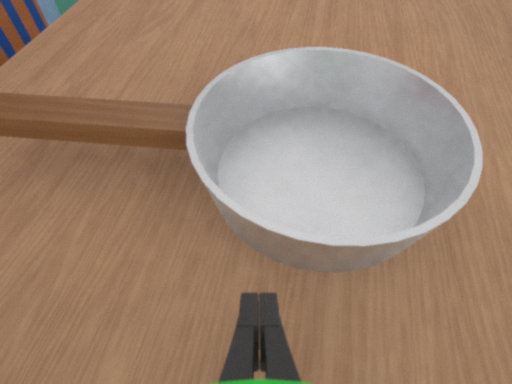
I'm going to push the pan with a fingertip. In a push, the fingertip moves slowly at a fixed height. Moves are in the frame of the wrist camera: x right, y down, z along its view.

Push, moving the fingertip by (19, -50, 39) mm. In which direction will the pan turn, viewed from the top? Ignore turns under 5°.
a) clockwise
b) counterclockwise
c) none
c
